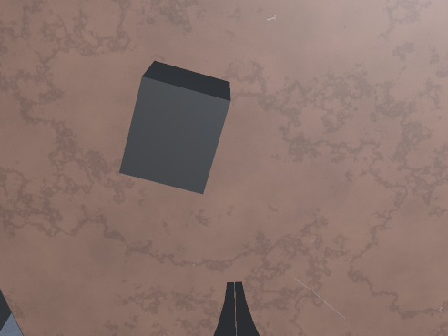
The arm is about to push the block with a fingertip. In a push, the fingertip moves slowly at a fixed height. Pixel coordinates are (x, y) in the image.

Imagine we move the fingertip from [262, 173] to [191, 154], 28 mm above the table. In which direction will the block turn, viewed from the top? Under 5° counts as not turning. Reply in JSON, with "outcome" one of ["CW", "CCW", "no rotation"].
{"outcome": "CW"}
